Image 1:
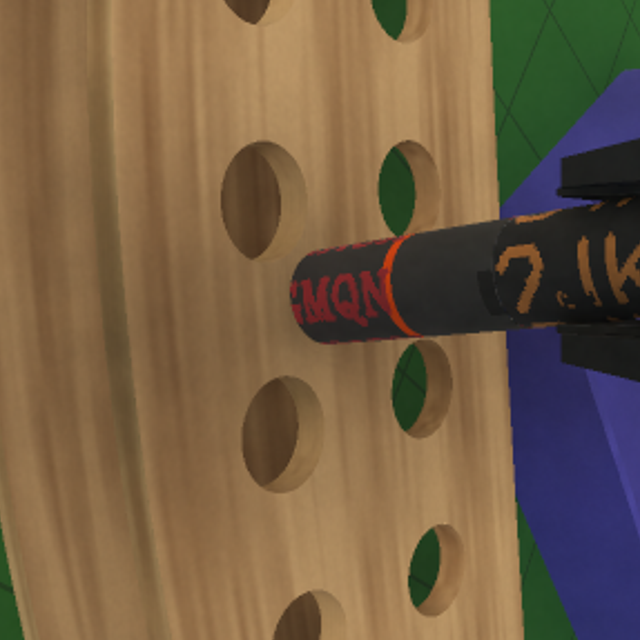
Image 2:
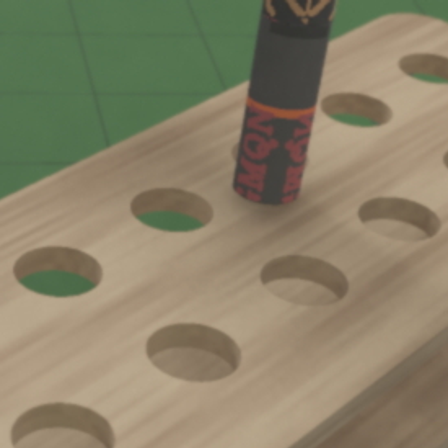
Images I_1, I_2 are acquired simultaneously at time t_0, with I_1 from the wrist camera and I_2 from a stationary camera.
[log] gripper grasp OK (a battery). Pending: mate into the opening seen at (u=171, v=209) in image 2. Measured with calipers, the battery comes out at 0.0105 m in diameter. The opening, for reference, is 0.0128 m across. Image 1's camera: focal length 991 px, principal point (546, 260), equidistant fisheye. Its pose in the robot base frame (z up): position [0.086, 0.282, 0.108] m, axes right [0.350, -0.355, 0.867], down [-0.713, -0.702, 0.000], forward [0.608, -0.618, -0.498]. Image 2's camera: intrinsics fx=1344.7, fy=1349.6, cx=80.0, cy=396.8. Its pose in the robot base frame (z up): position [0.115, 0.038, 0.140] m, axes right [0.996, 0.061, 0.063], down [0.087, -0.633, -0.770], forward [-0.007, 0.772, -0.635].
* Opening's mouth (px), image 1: (284, 435)
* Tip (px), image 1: (323, 297)
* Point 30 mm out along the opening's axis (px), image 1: (524, 468)
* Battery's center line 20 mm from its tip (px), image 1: (463, 280)
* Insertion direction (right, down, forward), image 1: [-0.87, 0.00, 0.50]
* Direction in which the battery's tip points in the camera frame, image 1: [-0.82, 0.11, 0.56]
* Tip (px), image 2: (265, 192)
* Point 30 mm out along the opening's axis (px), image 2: (194, 23)
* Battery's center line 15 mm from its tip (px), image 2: (281, 99)
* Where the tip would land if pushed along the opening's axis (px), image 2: (264, 196)
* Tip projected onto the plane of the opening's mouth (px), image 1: (318, 297)

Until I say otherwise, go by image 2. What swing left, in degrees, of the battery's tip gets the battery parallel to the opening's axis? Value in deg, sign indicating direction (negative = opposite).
-1

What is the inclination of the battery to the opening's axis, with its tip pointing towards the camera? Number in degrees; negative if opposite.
8

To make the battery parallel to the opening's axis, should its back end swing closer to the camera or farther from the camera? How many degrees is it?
8 deg closer

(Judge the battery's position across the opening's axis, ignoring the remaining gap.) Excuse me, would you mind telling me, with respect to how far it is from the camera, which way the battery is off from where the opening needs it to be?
Too far from the camera

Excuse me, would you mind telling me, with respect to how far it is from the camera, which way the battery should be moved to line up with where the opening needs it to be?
Nearer the camera
